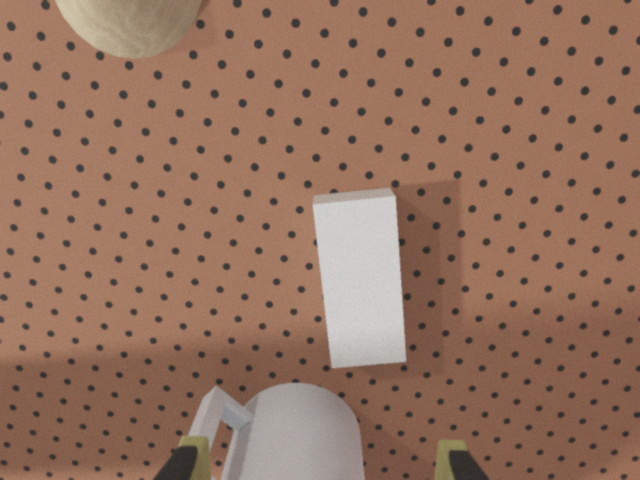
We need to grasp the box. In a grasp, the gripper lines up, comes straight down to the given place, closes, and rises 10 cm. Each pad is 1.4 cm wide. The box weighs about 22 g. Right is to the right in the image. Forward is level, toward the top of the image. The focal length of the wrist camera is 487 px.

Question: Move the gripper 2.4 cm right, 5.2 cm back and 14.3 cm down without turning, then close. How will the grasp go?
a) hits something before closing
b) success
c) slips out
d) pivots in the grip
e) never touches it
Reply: b
